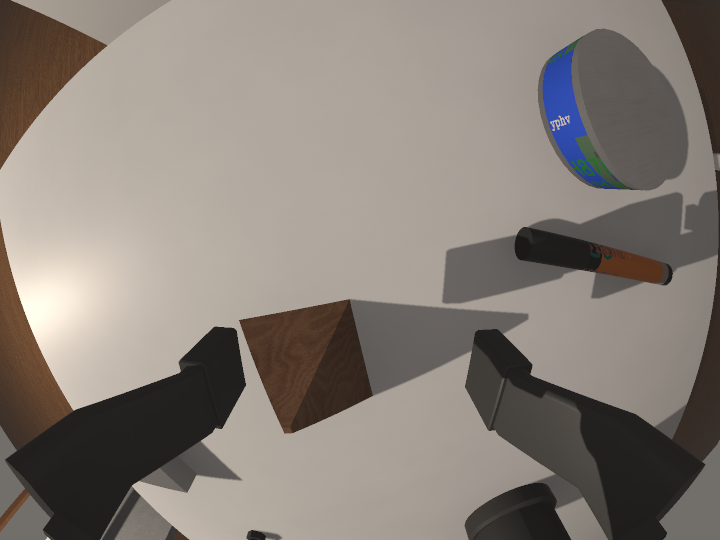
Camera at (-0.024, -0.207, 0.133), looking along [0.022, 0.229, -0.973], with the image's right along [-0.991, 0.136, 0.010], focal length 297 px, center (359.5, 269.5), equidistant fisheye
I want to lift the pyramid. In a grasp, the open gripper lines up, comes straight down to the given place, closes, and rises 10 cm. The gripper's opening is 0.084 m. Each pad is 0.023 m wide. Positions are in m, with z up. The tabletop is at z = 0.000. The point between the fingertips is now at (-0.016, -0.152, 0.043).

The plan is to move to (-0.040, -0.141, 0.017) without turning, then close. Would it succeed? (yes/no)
no

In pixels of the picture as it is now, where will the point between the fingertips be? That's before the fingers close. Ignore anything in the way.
(414, 346)

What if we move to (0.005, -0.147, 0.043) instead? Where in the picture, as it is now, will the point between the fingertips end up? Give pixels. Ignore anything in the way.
(301, 380)

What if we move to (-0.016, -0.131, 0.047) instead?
(363, 414)
